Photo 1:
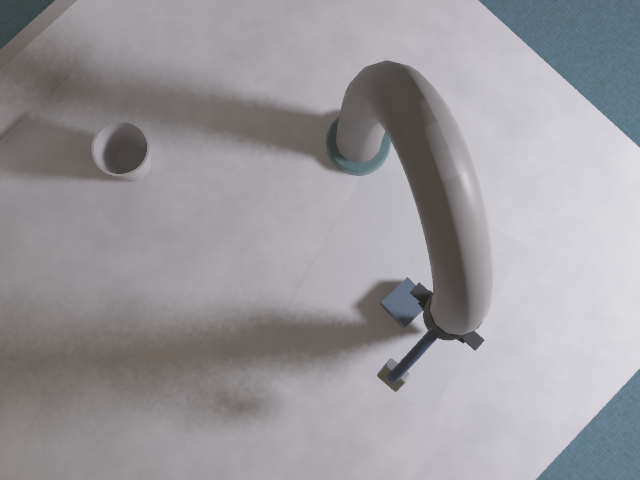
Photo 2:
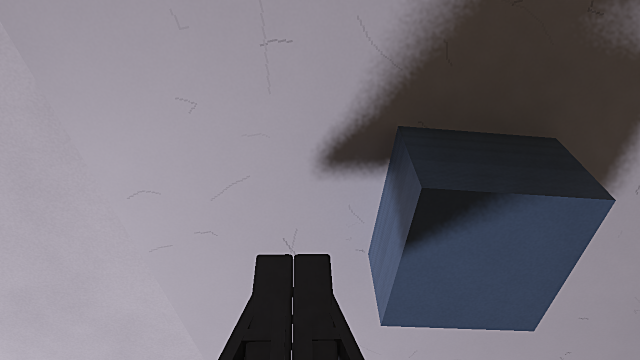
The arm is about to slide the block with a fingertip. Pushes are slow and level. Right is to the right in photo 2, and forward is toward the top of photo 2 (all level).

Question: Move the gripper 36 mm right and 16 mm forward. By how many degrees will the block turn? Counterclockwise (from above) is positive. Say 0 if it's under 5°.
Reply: -21
